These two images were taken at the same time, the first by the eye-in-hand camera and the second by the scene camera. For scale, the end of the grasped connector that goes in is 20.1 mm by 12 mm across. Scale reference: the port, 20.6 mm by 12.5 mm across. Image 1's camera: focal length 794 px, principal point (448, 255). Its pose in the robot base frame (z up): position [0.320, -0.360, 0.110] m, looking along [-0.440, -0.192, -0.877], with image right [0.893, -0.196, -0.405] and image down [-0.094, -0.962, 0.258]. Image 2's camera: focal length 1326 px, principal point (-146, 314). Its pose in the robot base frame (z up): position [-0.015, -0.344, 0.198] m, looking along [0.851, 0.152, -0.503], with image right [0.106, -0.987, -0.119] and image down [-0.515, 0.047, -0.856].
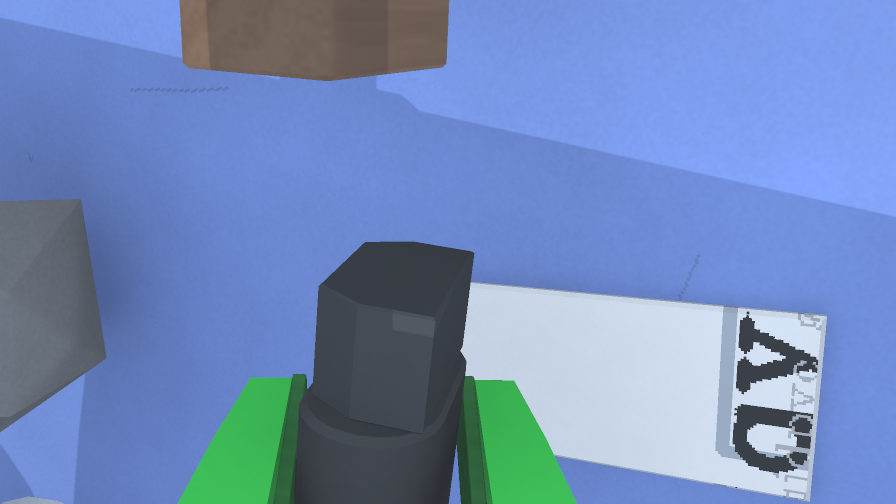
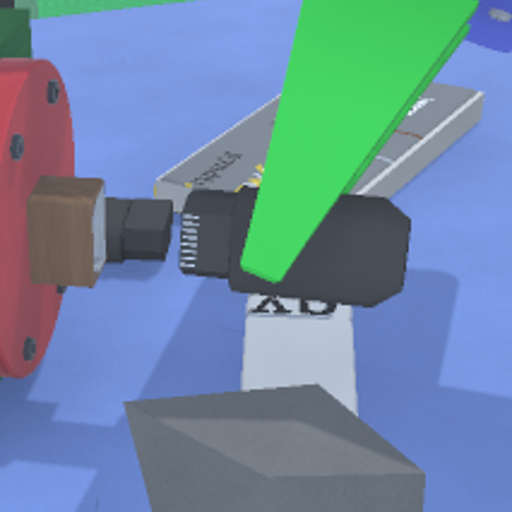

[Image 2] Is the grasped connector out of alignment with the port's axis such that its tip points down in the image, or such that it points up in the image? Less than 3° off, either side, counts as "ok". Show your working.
Tip at (185, 233)
50 mm back along its center line: (405, 255)
If it were straight, that would be at (406, 248)
The difference has a component of 7.4 px down in the image
At about 4.37 px/mm, that's 7.4 / 4.37 = 1.7 mm
Its tail end leans asin(1.7 / 50) = 2° that way, so its tip points up in the image
Answer: ok
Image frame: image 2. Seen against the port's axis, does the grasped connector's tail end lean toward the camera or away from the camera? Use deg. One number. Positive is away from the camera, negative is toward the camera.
-3
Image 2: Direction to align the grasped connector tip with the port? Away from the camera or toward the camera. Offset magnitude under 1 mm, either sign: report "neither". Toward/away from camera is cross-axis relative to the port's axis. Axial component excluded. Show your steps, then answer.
Image 2: tip at (185, 233), port at (99, 233)
Image 1: tip at (399, 270), port at (326, 67)
Let g be the gap along the axis, d the offset away from image 2's camera, and s the offset downward in image 2
s ≈ -1.4 mm
In image 2 it looks 20.8 mm out along the axis: 0.98 g + 0.2 d = 20.8
In image 1 it looks 7.3 mm across the axis (right is positive): 1.0 d + 0.07 s = 7.3
Solving: g = 19.7 mm, d = 7.4 mm
Answer: toward
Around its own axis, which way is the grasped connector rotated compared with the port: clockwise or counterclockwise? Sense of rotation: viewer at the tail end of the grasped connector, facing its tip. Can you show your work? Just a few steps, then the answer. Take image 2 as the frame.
Across its tip, its midline runs from (183, 272) to (188, 193)
Matched to the port, that would run from (185, 269) to (186, 196)
So it's rolled about 12° clockwise
Answer: clockwise
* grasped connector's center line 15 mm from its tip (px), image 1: (387, 400)
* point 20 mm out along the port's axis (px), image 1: (326, 267)
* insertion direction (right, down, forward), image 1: [0.05, -0.95, -0.30]
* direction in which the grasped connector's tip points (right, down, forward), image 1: [0.11, -0.94, -0.33]
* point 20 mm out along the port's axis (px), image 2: (182, 239)
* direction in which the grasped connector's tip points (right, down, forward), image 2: [-0.90, -0.13, 0.42]
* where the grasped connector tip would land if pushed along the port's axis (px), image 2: (105, 228)
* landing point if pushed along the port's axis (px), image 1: (405, 71)
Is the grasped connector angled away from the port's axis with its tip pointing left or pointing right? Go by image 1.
right
